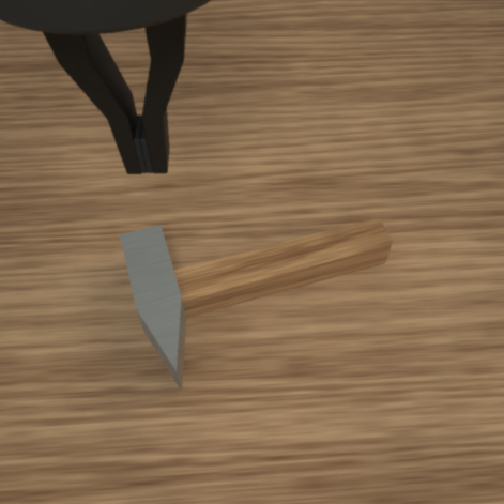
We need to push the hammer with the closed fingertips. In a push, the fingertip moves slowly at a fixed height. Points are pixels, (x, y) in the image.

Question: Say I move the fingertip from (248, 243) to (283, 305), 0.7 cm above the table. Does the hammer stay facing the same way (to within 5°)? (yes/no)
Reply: no
